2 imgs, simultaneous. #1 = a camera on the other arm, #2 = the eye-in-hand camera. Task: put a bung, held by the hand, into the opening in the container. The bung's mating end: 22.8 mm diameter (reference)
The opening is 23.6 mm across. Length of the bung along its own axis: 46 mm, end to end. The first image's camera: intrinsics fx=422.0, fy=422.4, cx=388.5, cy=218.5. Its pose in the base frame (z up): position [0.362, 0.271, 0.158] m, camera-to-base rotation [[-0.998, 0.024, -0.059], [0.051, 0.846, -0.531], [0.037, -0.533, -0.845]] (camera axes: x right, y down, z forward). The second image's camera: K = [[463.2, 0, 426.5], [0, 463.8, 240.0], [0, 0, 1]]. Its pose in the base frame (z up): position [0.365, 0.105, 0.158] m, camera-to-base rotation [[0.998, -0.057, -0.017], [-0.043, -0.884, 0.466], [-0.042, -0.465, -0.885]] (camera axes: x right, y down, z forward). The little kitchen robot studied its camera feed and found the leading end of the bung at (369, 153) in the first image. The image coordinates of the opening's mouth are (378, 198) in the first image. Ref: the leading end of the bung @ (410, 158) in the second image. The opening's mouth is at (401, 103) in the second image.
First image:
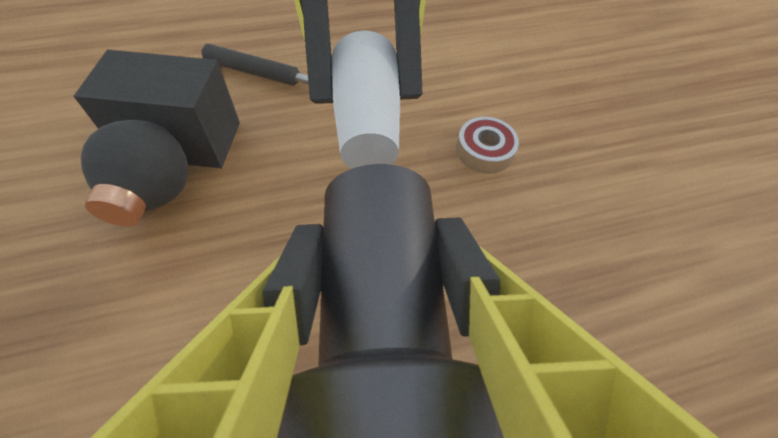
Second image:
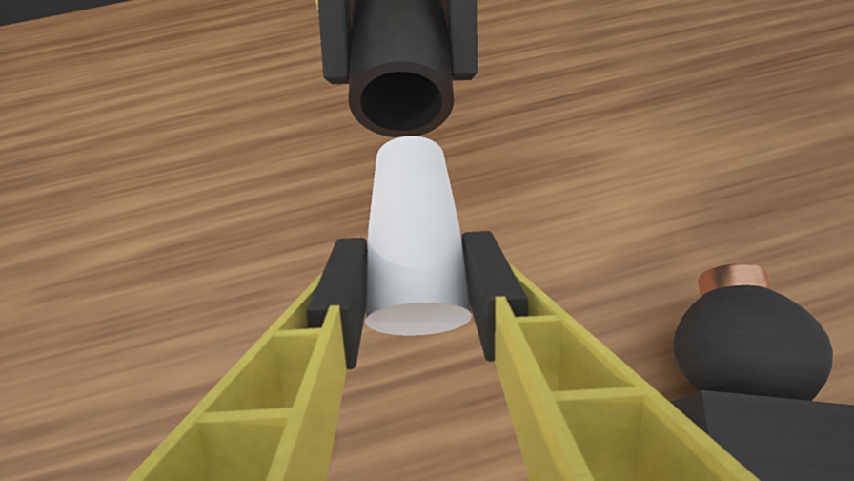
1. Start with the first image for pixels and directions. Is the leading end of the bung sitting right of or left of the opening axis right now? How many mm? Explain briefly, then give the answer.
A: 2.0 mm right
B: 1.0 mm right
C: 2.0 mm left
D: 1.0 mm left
Tip at (369, 153), opening at (378, 198)
Gap along the axis ≈ 18.3 mm
Pushed straight in, it lands at (371, 201)
Its miss has a component of 6.9 px left
Scale that way ≈ 3.49 px/mm
Offset = 6.9 / 3.49 = 2.0 mm
So: C
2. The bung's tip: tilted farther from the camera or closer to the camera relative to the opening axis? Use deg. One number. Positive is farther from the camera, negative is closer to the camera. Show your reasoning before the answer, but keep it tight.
Tip at (369, 153)
30 mm back along its center line: (366, 89)
If it were straight, that would be at (367, 89)
The difference has a component of 0.1 px farther from the camera
At about 2.29 px/mm, that's 0.1 / 2.29 = 0.0 mm
Its tail end leans asin(0.0 / 30) = 0° that way
So: 0
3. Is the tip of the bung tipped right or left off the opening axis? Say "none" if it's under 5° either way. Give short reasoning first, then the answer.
Tip at (369, 153)
30 mm back along its center line: (366, 89)
If it were straight, that would be at (367, 89)
The difference has a component of 1.3 px left
At about 2.86 px/mm, that's 1.3 / 2.86 = 0.5 mm
Its tail end leans asin(0.5 / 30) = 1° that way, so its tip points right
So: none
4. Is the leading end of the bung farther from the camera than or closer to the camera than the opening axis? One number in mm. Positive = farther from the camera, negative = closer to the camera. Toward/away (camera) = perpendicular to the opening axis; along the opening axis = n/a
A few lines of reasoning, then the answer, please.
The first image: tip at (369, 153), opening at (378, 198)
The second image: tip at (410, 158), opening at (401, 103)
Let g be the gap along the axis, d the offset away from the first image's camera, and s the offset to the right in the first image
s ≈ -2.0 mm
In the first image it looks 13.9 mm out along the axis: 0.81 g - 0.58 d - 0.01 s = 13.9
In the second image it looks 14.3 mm out along the axis: 0.72 g + 0.69 d + 0.03 s = 14.3
Solving: g = 18.3 mm, d = 1.7 mm
So: 1.7
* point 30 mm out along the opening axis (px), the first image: (374, 122)
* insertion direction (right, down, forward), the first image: [0.05, 0.84, -0.54]
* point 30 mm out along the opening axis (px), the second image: (403, 191)
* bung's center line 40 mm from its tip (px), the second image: (417, 296)
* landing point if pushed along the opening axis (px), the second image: (408, 107)
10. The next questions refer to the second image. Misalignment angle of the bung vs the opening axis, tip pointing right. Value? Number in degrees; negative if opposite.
-1
